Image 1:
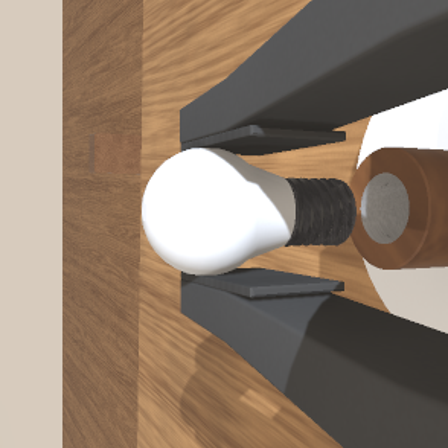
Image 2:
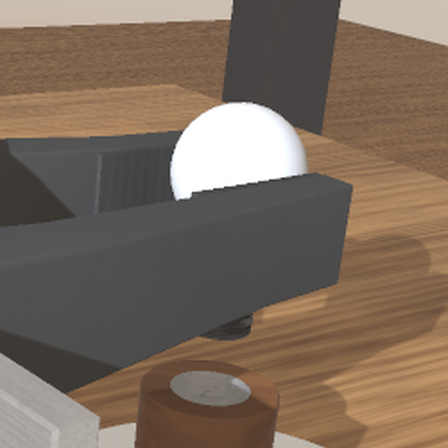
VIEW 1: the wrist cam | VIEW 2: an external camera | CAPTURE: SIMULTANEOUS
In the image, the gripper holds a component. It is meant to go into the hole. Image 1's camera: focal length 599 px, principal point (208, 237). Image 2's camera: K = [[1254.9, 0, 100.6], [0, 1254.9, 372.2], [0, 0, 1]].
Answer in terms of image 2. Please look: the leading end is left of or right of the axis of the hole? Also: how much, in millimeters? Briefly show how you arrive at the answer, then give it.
Leading end at (214, 327), hole at (210, 387)
Gap along the axis ≈ 12.1 mm
Pushed straight in, it lands at (207, 386)
Its miss has a component of 3.2 px left
Scale that way ≈ 5.34 px/mm
Offset = 3.2 / 5.34 = 0.6 mm
Answer: 0.6 mm left
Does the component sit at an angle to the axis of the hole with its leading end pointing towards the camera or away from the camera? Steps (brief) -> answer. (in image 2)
If it were straight, the component would be seen about 68° from end-on
It's seen about 70° from end-on
Its rear end leans 70 - 68 = 2° away from the camera, so its leading end points towards the camera
Answer: towards
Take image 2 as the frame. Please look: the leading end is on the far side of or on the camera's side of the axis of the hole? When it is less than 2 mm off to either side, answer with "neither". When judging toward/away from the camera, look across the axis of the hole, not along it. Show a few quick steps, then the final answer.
Image 2: leading end at (214, 327), hole at (210, 387)
Image 1: leading end at (337, 212), hole at (383, 208)
Let g be the gap along the axis, d the offset away from image 2's camera, and s the offset to the right in image 2
s ≈ -0.6 mm
In image 2 it looks 11.2 mm out along the axis: 0.91 g + 0.42 d = 11.2
In image 1 it looks 0.7 mm across the axis (down is positive): 0.71 d - 0.7 s = 0.7
Solving: g = 12.1 mm, d = 0.4 mm
Answer: neither
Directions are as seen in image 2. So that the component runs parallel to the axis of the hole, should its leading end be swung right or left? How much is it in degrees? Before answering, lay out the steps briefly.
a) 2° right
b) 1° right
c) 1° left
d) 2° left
Leading end at (214, 327)
30 mm back along its center line: (239, 167)
If it were straight, that would be at (233, 168)
The difference has a component of 6.1 px right
At about 5.76 px/mm, that's 6.1 / 5.76 = 1.1 mm
Its rear end leans asin(1.1 / 30) = 2° that way, so its leading end points left
Answer: a
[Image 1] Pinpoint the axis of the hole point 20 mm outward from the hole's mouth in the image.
(305, 208)
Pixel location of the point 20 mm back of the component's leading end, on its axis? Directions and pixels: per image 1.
(250, 211)
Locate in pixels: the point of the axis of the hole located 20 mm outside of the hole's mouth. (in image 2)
(222, 288)
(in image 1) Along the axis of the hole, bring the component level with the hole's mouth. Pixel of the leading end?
(383, 212)
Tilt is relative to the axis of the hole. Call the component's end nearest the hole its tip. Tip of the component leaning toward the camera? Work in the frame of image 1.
Yes
